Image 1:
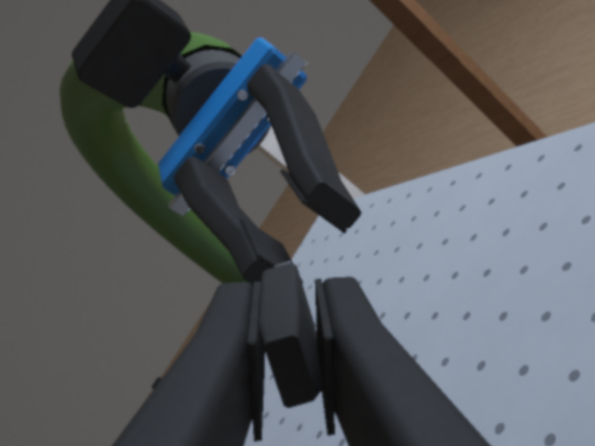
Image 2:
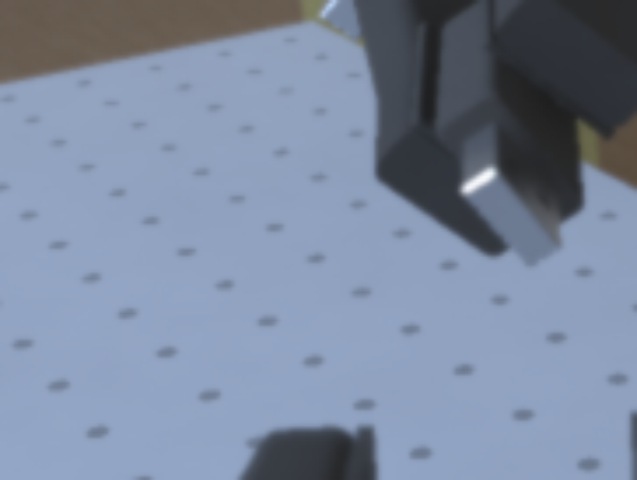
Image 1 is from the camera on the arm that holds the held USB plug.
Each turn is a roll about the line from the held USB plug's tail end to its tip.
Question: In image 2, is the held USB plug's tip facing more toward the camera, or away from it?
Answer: Toward

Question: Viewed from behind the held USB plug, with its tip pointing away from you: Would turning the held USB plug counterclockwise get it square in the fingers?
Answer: No
